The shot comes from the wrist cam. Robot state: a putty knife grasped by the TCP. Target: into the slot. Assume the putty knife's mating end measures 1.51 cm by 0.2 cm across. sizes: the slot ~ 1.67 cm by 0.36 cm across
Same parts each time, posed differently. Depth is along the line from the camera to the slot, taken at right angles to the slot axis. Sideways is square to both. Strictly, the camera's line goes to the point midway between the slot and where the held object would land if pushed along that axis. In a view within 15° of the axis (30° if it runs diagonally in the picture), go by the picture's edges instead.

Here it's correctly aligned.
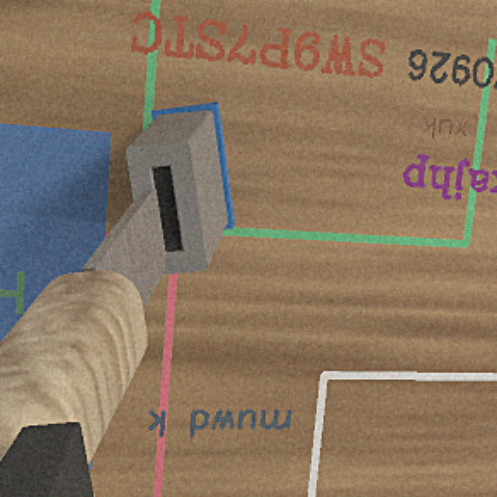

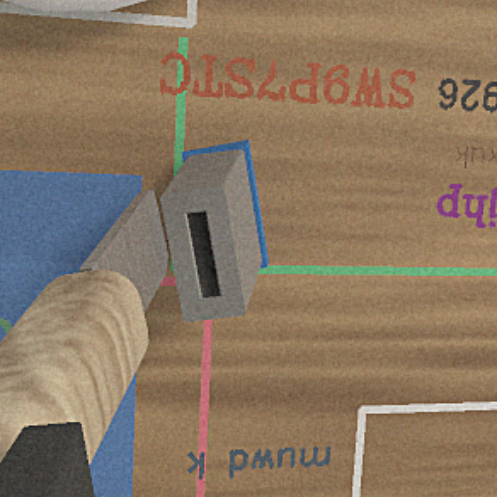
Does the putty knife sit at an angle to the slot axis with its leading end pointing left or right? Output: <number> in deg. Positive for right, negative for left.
0.0
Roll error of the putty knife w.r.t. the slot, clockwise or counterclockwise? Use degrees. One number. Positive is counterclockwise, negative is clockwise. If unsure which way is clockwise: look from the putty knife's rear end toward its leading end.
1.6
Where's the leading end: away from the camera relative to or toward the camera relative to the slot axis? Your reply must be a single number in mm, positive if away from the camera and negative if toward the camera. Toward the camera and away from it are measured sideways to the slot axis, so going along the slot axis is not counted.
-2
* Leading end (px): (158,223)

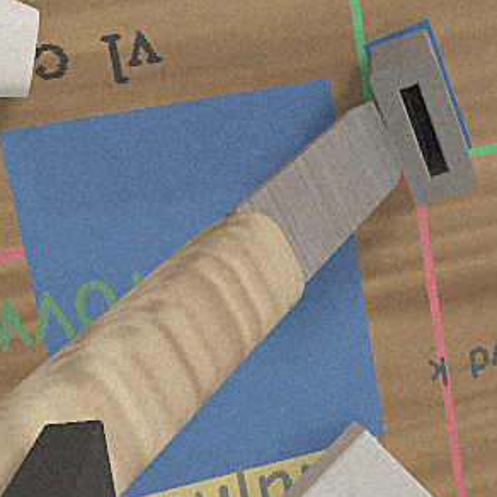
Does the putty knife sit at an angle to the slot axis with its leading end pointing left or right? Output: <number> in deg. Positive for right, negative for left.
18.4
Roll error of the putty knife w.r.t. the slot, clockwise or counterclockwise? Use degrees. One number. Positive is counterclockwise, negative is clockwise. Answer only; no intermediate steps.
5.9
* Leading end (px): (386,134)

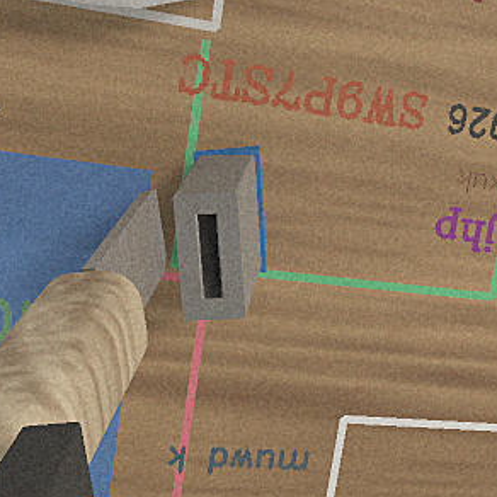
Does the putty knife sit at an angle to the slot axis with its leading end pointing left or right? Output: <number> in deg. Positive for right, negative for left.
0.0
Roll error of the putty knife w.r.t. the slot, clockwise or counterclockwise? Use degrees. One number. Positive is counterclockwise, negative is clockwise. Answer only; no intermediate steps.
3.7
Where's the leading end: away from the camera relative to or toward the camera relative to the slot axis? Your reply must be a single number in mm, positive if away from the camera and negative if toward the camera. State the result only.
-3
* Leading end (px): (158,223)

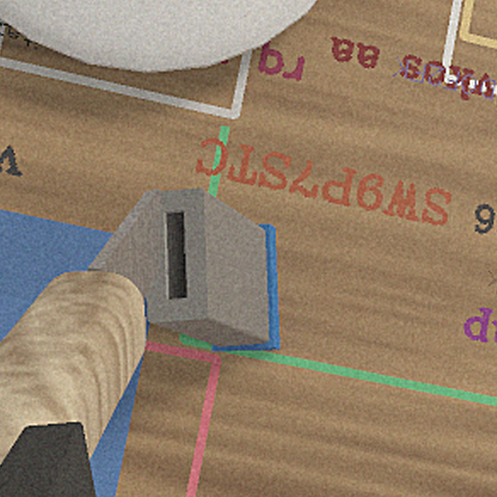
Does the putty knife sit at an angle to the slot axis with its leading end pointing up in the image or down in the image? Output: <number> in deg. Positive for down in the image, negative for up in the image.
-16.3
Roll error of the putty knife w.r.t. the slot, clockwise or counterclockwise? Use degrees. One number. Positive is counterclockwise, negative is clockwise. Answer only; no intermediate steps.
-6.8
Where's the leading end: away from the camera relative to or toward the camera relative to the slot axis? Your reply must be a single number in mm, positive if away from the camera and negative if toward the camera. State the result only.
2
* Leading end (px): (158,223)

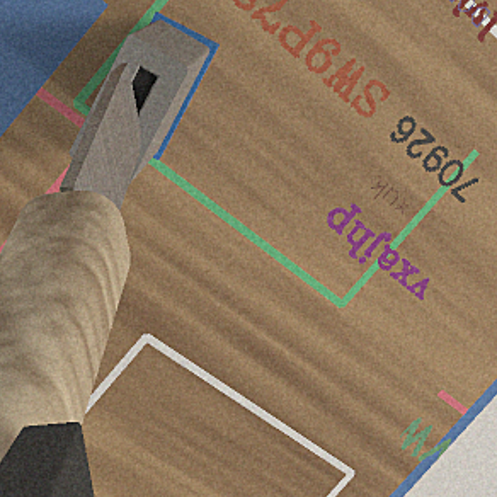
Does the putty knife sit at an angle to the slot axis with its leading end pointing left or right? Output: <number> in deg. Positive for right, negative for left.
-0.4
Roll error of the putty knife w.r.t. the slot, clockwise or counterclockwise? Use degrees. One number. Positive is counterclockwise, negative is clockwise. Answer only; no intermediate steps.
35.1
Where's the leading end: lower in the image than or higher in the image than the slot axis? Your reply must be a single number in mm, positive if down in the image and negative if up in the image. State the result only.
-3
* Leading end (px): (131,97)

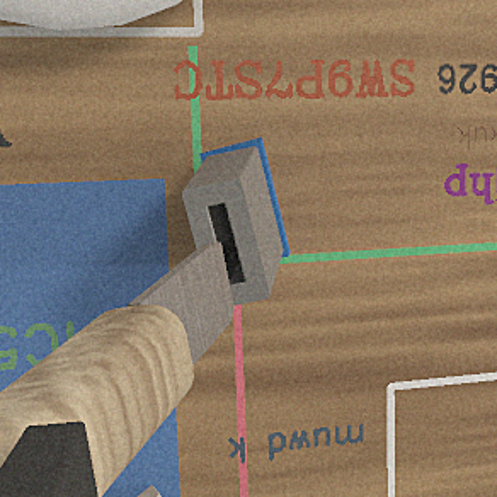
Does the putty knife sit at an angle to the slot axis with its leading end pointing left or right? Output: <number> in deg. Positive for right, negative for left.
4.9
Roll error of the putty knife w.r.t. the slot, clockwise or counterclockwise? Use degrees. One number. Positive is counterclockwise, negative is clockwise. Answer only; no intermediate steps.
-2.6
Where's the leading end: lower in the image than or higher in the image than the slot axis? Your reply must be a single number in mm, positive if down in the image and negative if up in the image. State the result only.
1
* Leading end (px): (225,275)

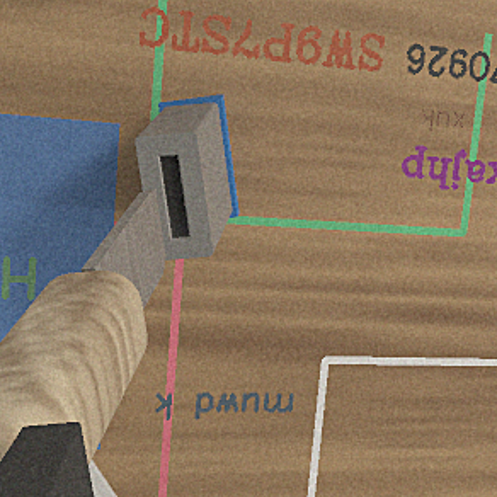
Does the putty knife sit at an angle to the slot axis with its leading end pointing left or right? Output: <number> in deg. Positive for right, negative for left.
0.0
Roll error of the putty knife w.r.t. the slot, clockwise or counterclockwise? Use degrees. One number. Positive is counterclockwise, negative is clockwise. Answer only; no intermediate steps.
0.0
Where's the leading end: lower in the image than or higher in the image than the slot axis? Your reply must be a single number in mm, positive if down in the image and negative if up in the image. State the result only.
0
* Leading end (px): (158,223)
